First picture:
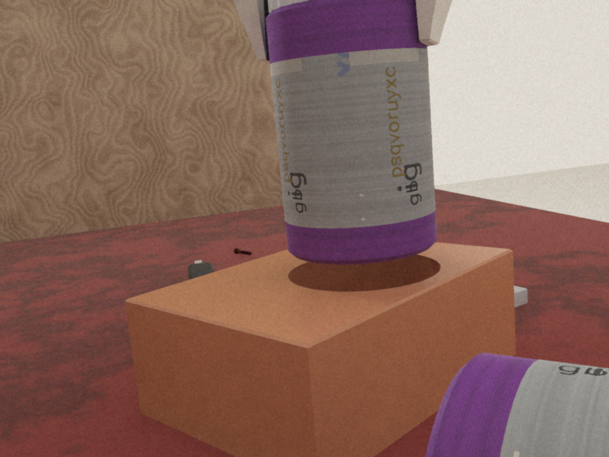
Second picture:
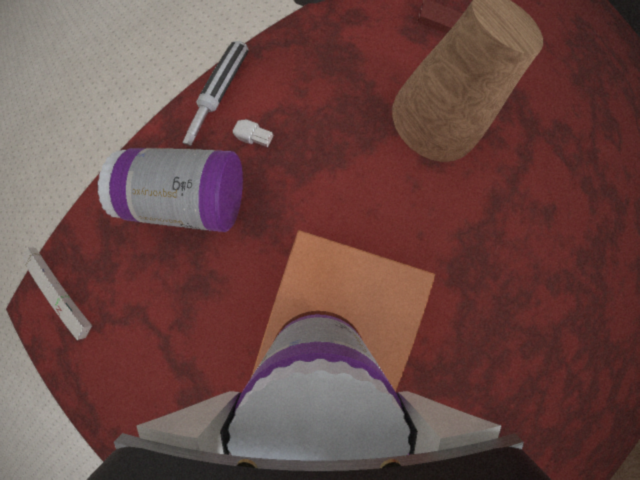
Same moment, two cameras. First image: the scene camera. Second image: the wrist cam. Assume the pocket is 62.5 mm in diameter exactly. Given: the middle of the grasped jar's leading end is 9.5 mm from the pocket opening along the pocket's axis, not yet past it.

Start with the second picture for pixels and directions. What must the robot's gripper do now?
It's lined up and straight, so push it straight in.
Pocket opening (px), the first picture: (363, 269)
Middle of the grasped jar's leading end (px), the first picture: (361, 246)
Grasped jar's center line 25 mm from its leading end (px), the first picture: (357, 186)
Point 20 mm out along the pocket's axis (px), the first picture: (360, 221)
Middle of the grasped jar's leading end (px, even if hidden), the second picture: (318, 360)
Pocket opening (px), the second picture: (318, 356)
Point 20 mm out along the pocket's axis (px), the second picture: (318, 365)
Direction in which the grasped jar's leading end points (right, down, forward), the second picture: [0.00, 0.10, 0.99]
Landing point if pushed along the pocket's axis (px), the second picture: (318, 356)
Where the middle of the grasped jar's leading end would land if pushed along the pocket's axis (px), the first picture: (363, 269)
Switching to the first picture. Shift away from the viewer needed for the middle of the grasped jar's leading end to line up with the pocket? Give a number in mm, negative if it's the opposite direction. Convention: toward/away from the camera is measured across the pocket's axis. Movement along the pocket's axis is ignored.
0.0
